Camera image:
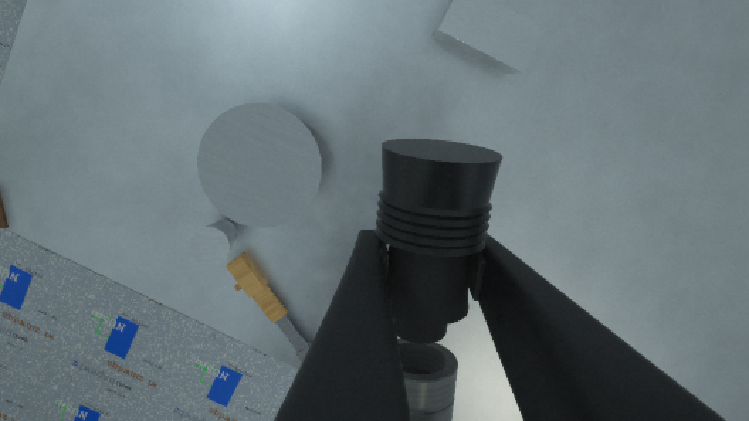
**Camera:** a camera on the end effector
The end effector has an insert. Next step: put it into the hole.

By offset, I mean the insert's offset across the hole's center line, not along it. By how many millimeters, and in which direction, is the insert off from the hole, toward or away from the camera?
5 mm away from the camera
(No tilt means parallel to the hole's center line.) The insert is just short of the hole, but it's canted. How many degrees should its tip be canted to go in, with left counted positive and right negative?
-2°
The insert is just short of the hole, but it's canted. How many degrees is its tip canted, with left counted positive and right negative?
+2°
